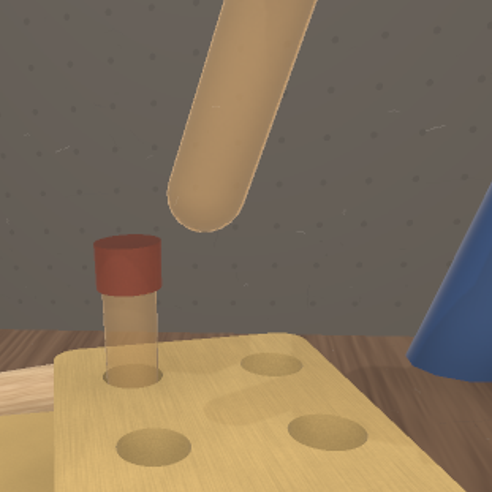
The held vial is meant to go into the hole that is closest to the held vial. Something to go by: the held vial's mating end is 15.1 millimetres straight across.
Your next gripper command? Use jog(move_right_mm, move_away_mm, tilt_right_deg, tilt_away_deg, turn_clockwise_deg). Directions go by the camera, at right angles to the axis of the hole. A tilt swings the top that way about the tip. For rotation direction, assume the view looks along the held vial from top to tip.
jog(-9.2, 0.3, -18, -1, 0)

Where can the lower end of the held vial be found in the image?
(193,229)

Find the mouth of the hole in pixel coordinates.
(153,446)

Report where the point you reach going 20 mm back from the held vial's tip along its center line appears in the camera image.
(228,124)

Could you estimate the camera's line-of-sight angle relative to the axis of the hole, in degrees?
59.3

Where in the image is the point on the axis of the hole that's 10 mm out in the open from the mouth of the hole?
(152,408)

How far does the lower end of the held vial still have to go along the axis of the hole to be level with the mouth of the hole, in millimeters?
50 mm

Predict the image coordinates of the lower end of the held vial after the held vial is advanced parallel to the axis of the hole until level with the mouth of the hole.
(193,447)
